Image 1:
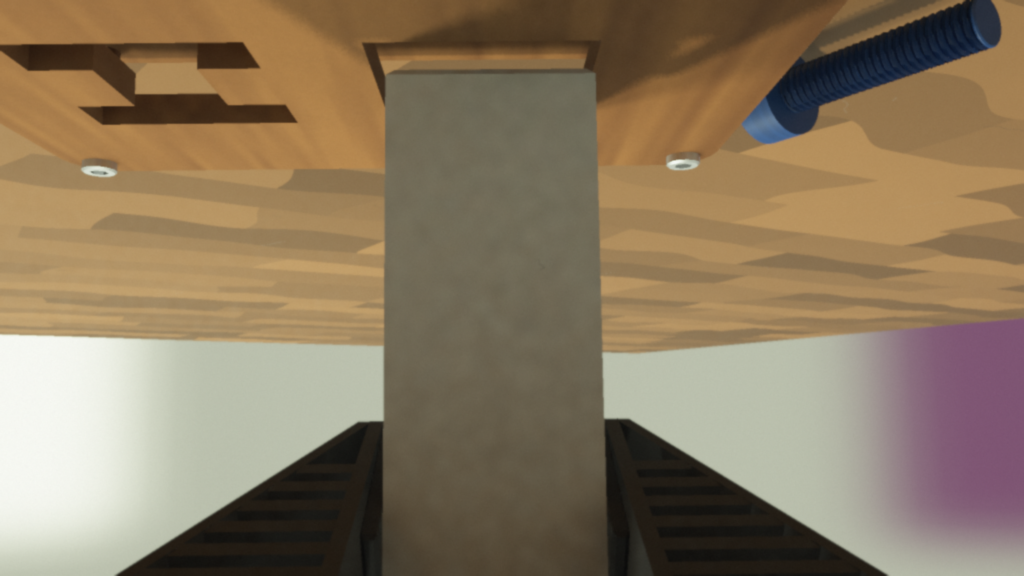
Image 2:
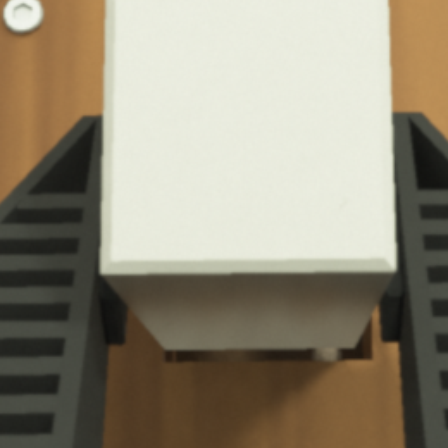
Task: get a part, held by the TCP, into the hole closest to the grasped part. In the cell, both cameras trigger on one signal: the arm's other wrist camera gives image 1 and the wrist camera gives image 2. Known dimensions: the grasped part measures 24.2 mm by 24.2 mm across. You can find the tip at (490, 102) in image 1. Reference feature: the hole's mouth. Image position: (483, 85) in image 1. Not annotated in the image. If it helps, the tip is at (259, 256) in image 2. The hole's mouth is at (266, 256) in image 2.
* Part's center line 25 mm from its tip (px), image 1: (492, 294)
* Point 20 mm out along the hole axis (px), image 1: (485, 237)
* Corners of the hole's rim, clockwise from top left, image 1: (361, 42), (601, 40), (578, 118), (389, 120)
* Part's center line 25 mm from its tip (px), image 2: (256, 224)
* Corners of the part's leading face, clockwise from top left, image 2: (174, 173), (342, 171), (346, 341), (173, 343)
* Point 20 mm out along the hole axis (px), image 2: (264, 232)
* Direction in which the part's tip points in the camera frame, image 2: [0.00, 0.25, 0.97]
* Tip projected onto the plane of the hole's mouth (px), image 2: (259, 258)
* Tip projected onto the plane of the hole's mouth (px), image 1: (490, 84)

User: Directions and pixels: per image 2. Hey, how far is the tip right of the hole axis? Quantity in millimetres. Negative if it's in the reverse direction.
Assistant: -1

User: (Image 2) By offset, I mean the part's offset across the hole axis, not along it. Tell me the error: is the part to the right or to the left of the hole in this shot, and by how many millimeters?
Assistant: To the left, 1 millimeter

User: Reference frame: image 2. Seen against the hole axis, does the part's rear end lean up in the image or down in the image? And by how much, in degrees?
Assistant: 0°

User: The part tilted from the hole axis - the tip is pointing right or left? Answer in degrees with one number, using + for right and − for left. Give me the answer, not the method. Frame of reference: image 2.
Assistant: 0

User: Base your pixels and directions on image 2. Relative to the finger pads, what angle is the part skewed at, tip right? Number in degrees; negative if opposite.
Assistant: 0

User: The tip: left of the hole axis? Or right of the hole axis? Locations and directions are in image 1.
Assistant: Right
